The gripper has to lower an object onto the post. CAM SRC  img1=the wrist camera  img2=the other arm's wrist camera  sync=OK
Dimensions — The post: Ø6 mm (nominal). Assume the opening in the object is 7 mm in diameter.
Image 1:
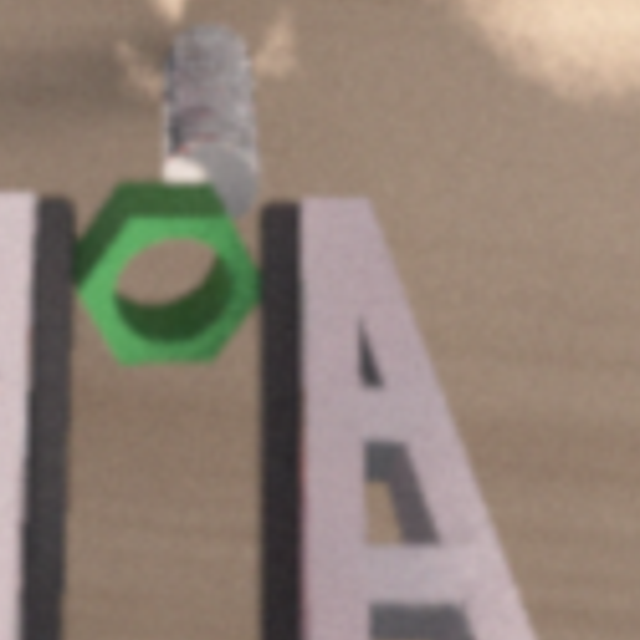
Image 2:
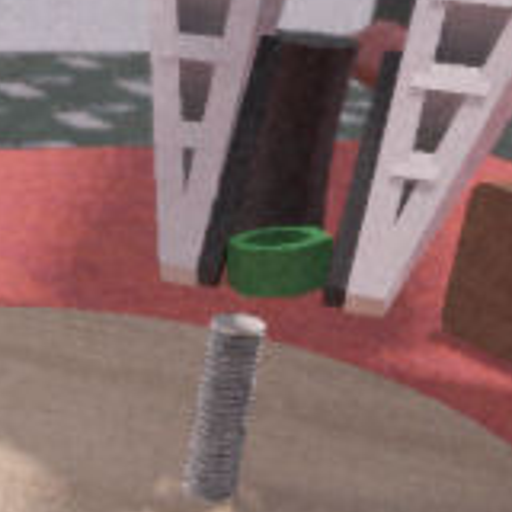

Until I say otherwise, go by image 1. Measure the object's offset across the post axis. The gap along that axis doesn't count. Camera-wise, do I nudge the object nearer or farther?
nearer
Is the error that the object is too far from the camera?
Yes
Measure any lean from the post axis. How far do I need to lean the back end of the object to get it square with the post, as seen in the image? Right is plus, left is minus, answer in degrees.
-11°
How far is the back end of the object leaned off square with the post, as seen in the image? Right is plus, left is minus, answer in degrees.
11°
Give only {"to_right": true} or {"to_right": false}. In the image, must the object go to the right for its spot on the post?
{"to_right": true}
